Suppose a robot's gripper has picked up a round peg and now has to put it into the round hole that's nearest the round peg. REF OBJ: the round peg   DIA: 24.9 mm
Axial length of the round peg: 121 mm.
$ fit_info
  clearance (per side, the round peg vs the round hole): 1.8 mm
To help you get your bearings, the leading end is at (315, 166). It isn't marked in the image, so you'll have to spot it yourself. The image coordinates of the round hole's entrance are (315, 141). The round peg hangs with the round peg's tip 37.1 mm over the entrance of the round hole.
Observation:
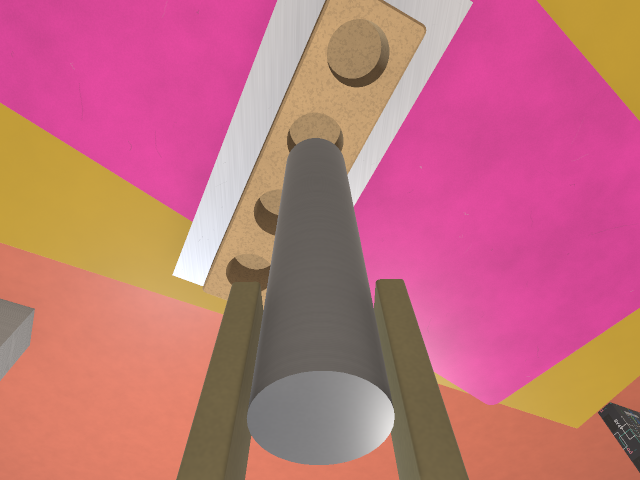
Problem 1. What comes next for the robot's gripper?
It's lined up and straight, so slide it straight in.
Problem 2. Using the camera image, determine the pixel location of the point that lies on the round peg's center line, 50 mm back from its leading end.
(316, 222)
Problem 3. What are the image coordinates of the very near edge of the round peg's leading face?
(315, 137)
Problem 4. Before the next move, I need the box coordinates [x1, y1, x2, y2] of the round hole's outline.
[286, 112, 343, 168]
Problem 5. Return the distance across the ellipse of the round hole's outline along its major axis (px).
57 px
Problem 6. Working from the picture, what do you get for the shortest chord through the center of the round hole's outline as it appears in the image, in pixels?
55 px
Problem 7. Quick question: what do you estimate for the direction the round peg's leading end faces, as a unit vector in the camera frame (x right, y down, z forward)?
[-0.02, -0.51, 0.86]
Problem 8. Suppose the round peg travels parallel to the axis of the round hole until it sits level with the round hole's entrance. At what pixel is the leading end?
(315, 141)
